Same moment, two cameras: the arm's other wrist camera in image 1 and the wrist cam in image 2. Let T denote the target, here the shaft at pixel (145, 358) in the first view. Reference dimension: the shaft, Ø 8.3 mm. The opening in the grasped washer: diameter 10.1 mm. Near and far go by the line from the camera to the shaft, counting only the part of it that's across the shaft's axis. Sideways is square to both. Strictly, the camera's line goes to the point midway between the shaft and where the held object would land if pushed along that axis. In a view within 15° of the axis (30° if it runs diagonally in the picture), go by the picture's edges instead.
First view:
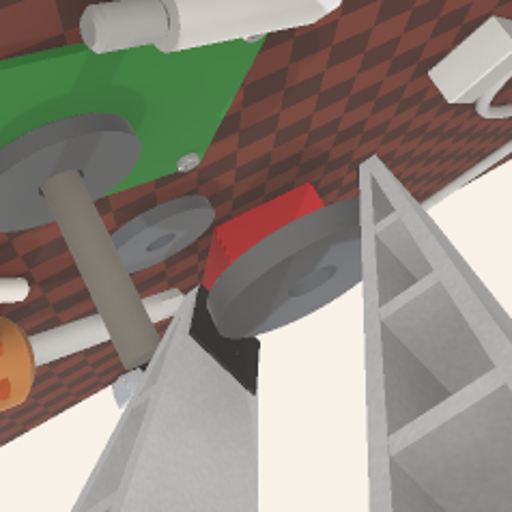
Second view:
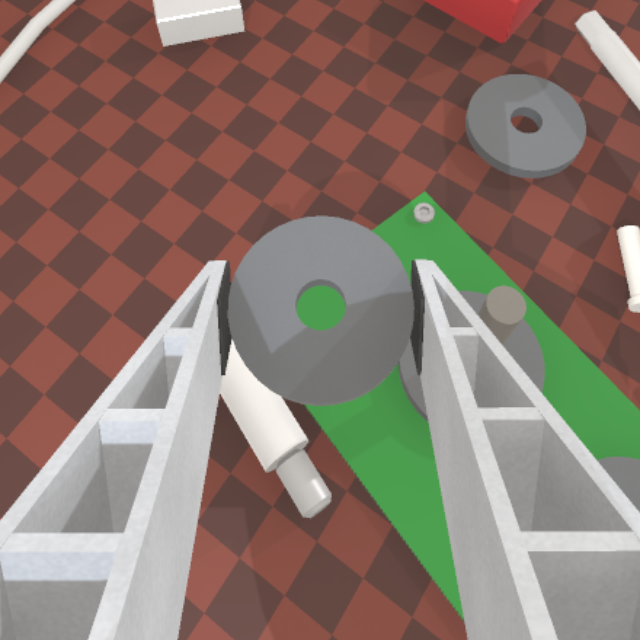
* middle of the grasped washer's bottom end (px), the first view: (299, 258)
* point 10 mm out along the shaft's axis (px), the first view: (167, 406)
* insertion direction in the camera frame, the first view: [-0.51, -0.77, 0.38]
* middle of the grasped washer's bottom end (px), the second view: (321, 309)
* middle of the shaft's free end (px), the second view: (506, 304)
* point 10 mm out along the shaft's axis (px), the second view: (517, 287)
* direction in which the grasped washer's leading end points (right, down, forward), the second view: [0.02, 0.44, 0.90]
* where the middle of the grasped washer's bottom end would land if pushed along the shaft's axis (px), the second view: (321, 313)
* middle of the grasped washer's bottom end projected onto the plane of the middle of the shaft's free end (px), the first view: (293, 246)
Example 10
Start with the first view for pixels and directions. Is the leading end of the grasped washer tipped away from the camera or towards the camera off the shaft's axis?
away
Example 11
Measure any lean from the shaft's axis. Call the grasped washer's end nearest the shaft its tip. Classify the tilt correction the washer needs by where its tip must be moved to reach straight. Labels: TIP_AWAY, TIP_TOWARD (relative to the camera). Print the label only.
TIP_TOWARD
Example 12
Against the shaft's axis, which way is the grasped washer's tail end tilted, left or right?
left
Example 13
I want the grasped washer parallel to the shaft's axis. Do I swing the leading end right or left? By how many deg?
left, 2°
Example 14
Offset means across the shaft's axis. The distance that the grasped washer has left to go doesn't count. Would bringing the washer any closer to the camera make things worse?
Yes
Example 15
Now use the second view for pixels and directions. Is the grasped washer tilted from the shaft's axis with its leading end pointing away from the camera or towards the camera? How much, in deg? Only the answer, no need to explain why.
away, 7°
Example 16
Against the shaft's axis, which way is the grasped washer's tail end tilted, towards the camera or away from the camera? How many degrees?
towards, 7°
